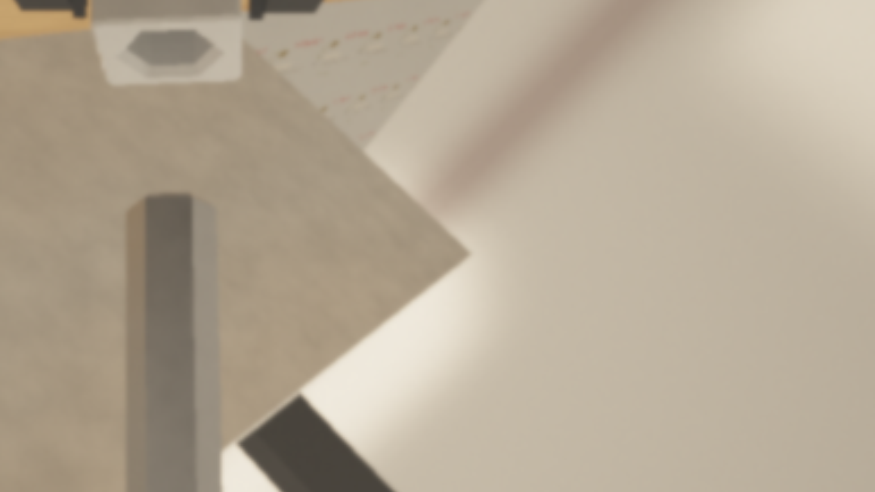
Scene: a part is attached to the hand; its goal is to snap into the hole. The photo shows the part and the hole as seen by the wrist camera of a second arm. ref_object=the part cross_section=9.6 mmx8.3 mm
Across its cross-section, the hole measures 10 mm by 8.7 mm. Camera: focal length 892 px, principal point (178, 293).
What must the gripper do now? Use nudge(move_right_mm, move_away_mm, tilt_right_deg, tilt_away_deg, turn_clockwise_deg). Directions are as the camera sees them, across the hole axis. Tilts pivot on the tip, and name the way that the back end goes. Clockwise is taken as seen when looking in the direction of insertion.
nudge(-0.1, 0.0, 0, 0, 0)
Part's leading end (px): (171, 204)
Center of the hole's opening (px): (169, 54)
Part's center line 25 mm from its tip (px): (173, 441)
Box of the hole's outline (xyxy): [127, 34, 212, 73]
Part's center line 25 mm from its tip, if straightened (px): (172, 441)
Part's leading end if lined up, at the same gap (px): (170, 204)
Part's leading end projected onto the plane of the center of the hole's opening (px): (170, 54)
